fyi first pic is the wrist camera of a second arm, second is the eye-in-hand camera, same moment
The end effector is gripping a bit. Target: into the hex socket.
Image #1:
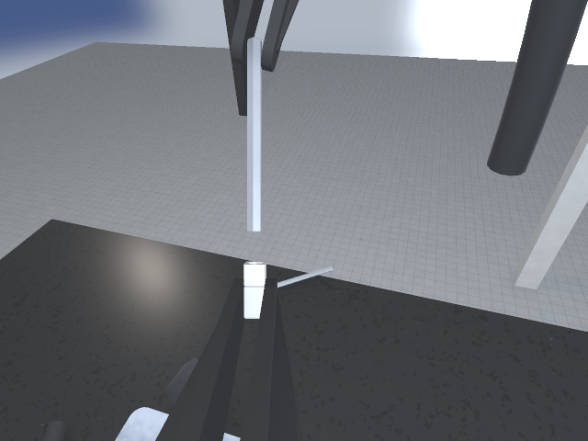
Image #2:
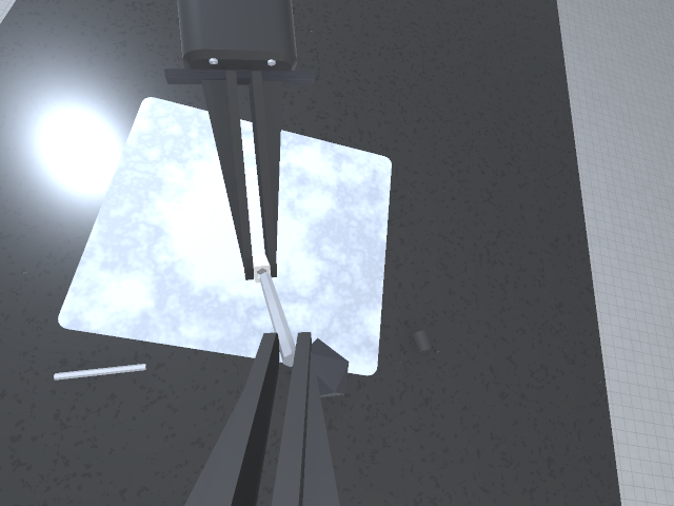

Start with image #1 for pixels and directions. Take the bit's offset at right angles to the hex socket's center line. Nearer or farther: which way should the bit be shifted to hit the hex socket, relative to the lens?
Farther
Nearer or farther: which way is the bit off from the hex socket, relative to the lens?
Nearer
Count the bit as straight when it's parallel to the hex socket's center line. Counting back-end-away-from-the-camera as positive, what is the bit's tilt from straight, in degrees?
2 degrees
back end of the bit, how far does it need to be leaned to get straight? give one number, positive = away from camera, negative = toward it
-2°
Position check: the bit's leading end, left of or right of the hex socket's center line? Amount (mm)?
left, 0.3 mm
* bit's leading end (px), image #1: [254, 231]
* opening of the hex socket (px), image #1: [255, 262]
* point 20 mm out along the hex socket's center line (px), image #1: [255, 218]
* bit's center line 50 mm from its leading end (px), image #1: [254, 118]
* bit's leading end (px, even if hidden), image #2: [265, 277]
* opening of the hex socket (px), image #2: [262, 274]
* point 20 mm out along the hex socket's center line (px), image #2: [266, 285]
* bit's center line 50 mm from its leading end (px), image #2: [278, 318]
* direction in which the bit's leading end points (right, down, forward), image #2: [-0.27, -0.32, 0.91]
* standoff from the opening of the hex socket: 14.1 mm
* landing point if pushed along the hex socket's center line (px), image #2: [262, 269]
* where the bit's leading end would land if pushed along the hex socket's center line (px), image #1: [254, 263]
